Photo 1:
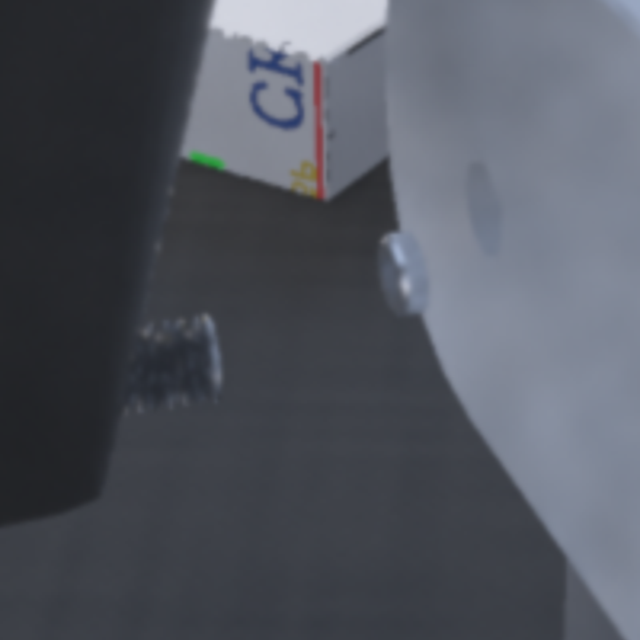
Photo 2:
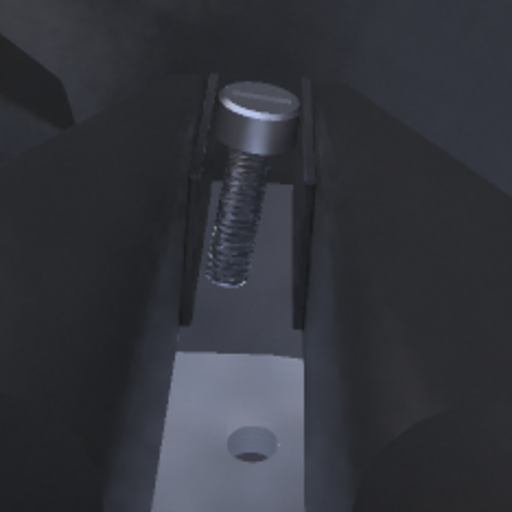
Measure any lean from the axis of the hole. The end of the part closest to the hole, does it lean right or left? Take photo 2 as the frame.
It leans left.

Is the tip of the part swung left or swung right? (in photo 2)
It's swung left.

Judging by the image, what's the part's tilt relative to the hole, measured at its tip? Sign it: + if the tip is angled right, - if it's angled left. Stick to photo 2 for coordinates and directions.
-7°

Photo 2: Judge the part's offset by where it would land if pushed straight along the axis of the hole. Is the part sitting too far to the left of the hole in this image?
Yes

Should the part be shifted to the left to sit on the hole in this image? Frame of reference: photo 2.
No

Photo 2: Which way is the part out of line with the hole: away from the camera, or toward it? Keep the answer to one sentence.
It is out of line away from the camera.

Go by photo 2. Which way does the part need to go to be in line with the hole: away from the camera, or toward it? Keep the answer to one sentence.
It needs to go toward the camera.
